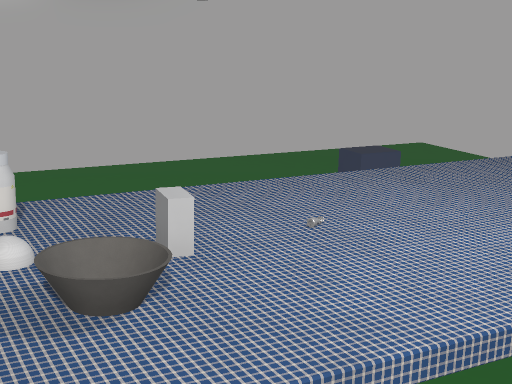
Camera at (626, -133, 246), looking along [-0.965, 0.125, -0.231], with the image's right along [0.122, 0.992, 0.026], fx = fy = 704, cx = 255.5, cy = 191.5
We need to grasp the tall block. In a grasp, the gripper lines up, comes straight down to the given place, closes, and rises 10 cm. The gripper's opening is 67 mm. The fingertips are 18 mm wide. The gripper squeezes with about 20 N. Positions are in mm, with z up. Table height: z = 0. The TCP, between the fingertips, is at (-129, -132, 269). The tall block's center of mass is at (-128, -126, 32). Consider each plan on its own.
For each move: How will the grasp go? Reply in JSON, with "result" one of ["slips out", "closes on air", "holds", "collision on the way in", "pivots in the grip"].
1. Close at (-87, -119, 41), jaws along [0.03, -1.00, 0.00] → {"result": "closes on air"}
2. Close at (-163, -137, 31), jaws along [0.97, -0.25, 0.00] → {"result": "collision on the way in"}
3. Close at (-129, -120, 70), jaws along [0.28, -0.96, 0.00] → {"result": "closes on air"}
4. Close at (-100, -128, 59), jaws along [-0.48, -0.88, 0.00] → {"result": "slips out"}
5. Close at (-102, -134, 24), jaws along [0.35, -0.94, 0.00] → {"result": "holds"}
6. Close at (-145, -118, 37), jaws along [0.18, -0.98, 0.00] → {"result": "holds"}
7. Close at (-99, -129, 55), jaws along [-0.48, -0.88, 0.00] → {"result": "slips out"}
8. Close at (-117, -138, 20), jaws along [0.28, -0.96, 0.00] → {"result": "holds"}
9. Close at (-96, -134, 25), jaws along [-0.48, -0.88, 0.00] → {"result": "slips out"}
